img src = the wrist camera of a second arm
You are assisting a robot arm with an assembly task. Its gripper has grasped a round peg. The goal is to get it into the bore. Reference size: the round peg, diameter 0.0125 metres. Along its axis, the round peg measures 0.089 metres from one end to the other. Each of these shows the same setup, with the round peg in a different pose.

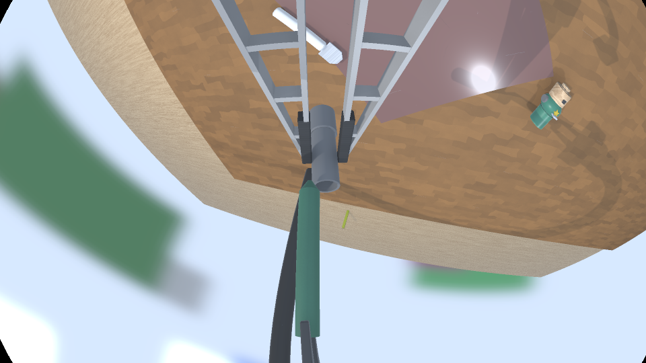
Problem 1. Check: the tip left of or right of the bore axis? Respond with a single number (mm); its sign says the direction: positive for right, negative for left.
-10.2

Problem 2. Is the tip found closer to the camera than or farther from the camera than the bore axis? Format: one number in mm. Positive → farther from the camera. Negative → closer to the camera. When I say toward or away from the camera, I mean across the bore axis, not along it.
-9.9

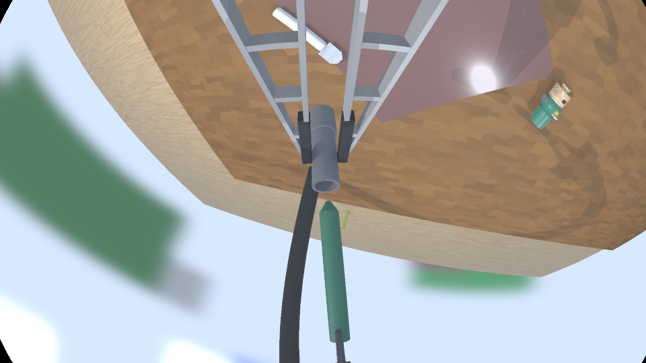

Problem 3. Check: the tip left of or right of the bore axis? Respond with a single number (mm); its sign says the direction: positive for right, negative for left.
0.7

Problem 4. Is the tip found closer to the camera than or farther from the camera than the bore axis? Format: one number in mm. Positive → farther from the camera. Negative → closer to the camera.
1.4
